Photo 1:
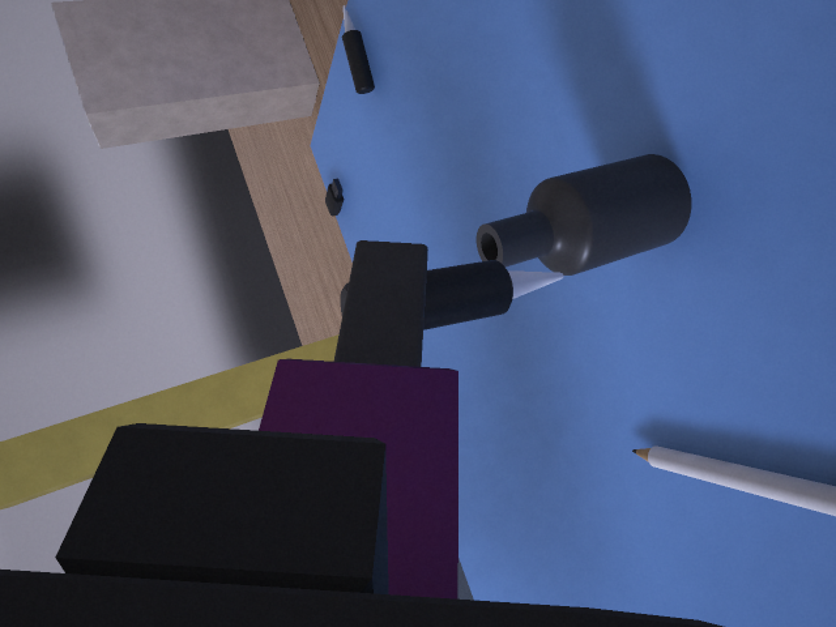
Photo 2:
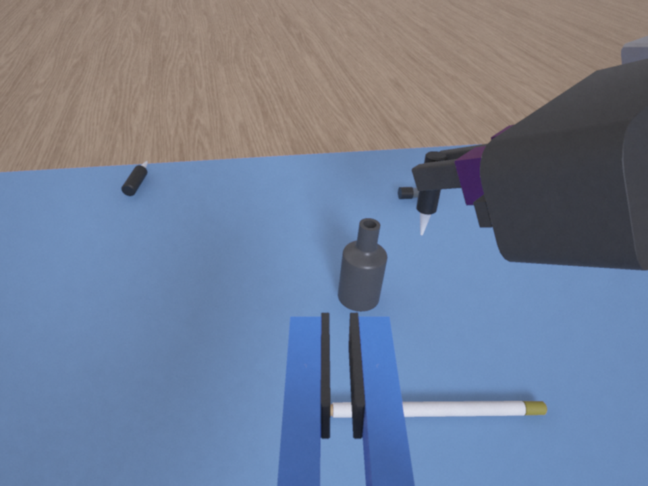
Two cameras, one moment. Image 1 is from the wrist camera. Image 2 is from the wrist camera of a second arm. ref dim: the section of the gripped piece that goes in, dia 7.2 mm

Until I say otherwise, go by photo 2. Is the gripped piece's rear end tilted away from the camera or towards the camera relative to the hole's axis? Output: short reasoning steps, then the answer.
Leading end at [421, 234]
50 mm back along its center line: [436, 157]
If it were straight, that would be at [439, 161]
The difference has a component of 4.6 px away from the camera
At about 0.85 px/mm, that's 4.6 / 0.85 = 5.4 mm
Its rear end leans asin(5.4 / 50) = 6° that way, so its leading end points towards the camera
So: away
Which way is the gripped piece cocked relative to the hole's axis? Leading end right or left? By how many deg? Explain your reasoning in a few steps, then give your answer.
Leading end at [421, 234]
50 mm back along its center line: [436, 157]
If it were straight, that would be at [439, 161]
The difference has a component of 3.7 px left
At about 1.86 px/mm, that's 3.7 / 1.86 = 2.0 mm
Its rear end leans asin(2.0 / 50) = 2° that way, so its leading end points right
So: right, 2°
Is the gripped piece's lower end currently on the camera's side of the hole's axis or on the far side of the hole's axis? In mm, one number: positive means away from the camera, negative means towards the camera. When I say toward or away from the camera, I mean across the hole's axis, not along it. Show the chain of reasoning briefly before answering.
Photo 2: leading end at [421, 234], hole at [369, 224]
Photo 1: leading end at [561, 275], hole at [489, 247]
Let g be the gap along the axis, d the offset away from photo 2's camera, and s the offset to the right in photo 2
s ≈ 32.2 mm
In photo 2 it looks -1.5 mm out along the axis: 0.81 g + 0.58 d - 0.04 s = -1.5
In photo 1 it looks 10.9 mm across the axis (down is positive): -0.96 d + 0.26 s = 10.9
Solving: g = 1.6 mm, d = -2.6 mm
So: -2.6
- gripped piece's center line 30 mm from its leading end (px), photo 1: [445, 296]
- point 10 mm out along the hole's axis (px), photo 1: [458, 256]
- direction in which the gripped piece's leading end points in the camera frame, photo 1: [0.91, -0.17, 0.37]
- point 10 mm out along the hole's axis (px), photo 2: [371, 211]
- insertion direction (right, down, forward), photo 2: [-0.07, 0.78, 0.63]
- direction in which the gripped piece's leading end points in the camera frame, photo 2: [-0.05, 0.84, 0.53]
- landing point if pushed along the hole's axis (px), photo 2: [421, 236]
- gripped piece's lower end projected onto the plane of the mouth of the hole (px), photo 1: [566, 274]
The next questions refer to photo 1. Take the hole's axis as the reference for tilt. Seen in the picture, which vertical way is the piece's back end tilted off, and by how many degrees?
Up, 7°
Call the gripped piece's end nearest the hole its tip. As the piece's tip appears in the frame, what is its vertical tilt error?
Tip tilted down
